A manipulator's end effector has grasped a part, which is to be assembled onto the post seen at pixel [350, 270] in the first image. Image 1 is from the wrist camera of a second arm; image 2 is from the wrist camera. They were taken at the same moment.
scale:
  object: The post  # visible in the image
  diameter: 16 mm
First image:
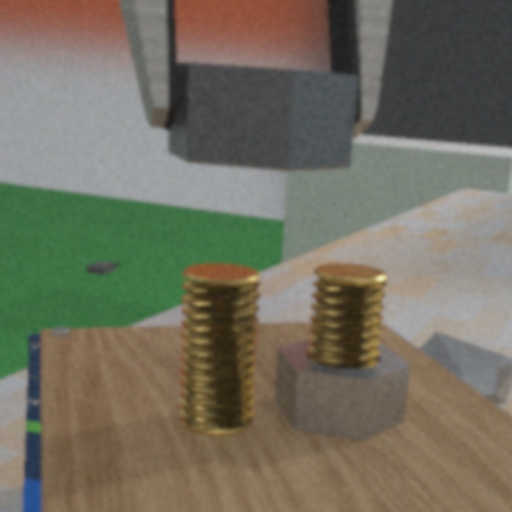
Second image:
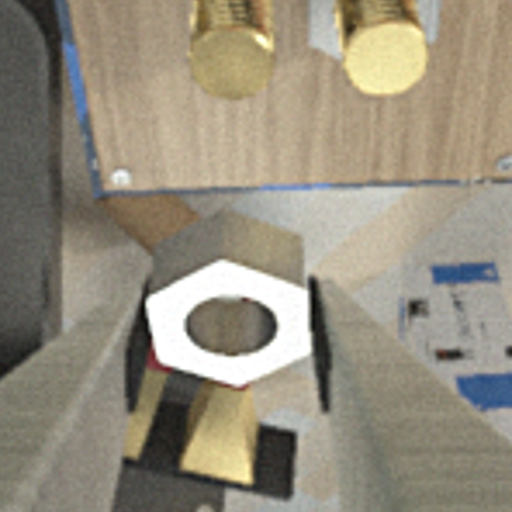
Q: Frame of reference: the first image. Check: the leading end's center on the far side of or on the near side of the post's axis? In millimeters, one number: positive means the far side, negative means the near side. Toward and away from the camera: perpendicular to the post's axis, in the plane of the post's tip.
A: -35.1

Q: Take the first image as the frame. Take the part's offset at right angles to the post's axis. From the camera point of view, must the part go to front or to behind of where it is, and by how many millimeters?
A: To behind, 35.1 mm

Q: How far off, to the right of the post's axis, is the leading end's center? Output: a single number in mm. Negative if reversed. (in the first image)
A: -18.2

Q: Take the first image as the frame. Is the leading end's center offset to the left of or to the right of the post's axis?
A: left

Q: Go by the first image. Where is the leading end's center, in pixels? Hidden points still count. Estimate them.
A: [257, 160]

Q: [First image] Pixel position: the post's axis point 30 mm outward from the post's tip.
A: [363, 123]

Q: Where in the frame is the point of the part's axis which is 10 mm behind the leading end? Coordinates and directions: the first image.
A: [260, 94]

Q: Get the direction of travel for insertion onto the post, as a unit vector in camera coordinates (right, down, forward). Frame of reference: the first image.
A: [-0.07, 0.95, 0.31]

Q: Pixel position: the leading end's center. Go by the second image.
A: [232, 269]

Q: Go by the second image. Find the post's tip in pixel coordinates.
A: [386, 60]

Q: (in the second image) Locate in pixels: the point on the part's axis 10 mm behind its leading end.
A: [231, 310]

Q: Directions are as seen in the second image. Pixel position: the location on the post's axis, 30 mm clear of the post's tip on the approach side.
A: [409, 162]

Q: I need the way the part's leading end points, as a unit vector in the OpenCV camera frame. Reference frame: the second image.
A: [0.00, -0.63, 0.78]

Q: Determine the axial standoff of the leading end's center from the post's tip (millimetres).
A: 24.3 mm

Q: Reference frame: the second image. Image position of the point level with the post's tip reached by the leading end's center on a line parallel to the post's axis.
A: [233, 183]

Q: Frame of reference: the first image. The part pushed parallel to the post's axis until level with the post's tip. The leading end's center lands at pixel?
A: [250, 308]
